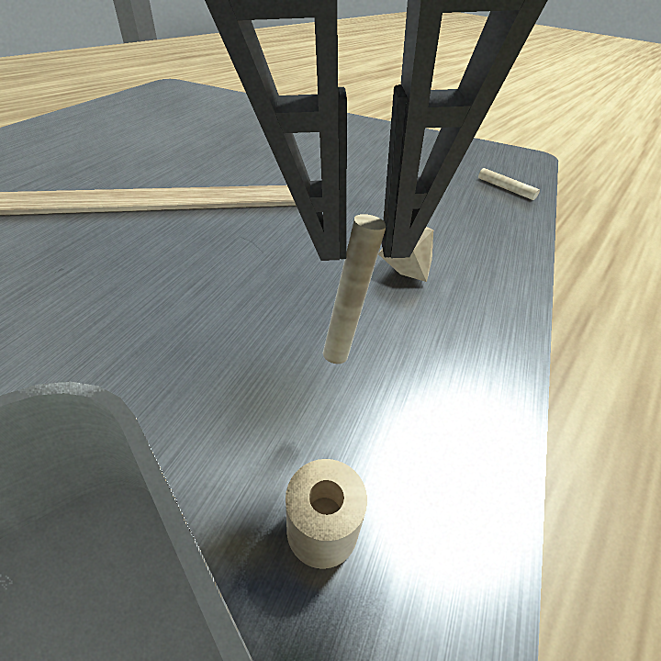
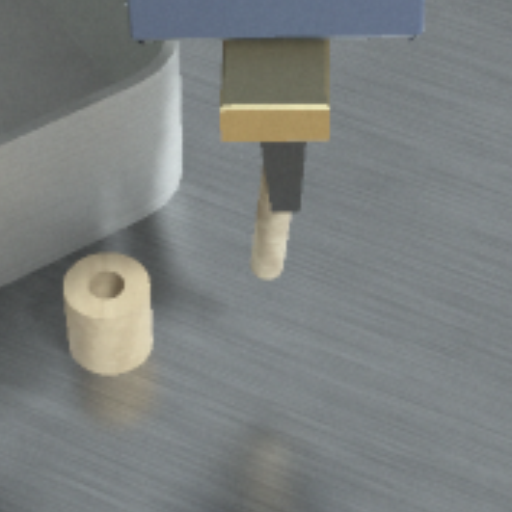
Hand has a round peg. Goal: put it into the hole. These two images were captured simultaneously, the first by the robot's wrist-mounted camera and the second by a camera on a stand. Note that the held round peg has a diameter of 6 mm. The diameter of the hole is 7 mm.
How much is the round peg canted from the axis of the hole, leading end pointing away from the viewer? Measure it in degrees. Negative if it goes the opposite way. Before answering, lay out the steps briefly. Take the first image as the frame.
If it were straight, the round peg would be seen about 42° from end-on
It's seen about 47° from end-on
Its rear end leans 47 - 42 = 5° away from the viewer, so its leading end points toward the viewer
=> -5
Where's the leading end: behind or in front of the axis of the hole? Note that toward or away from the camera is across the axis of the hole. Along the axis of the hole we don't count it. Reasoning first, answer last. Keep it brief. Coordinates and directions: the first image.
The first image: leading end at [335, 354], hole at [326, 496]
The second image: leading end at [266, 265], hole at [106, 285]
Let g be the gap along the axis, d the offset away from the first image's camera, and s the offset to the right in the first image
s ≈ -1.5 mm
In the first image it looks 31.2 mm out along the axis: 0.4 g + 0.92 d + 0.02 s = 31.2
In the second image it looks 1.2 mm out along the axis: 0.65 g - 0.19 d - 0.74 s = 1.2
Solving: g = 8.9 mm, d = 30.1 mm
=> Behind
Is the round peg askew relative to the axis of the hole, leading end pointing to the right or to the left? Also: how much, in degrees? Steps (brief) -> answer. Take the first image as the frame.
Leading end at [335, 354]
30 mm back along its center line: [364, 242]
If it were straight, that would be at [346, 245]
The difference has a component of 18.2 px to the right
At about 5.34 px/mm, that's 18.2 / 5.34 = 3.4 mm
Its rear end leans asin(3.4 / 30) = 7° that way, so its leading end points to the left
=> Left, 7°
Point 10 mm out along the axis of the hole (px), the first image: [329, 473]
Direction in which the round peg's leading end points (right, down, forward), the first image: [-0.18, 0.75, 0.64]
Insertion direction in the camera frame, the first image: [-0.06, 0.71, 0.70]
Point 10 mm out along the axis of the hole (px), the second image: [103, 249]
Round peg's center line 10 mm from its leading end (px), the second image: [270, 234]
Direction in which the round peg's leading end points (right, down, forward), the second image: [-0.06, 0.51, 0.86]
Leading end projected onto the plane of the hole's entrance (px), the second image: [265, 297]
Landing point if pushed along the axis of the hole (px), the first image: [332, 378]
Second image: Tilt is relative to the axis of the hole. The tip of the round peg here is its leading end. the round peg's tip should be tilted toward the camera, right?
yes
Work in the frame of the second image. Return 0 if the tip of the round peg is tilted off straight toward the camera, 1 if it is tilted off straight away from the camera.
1
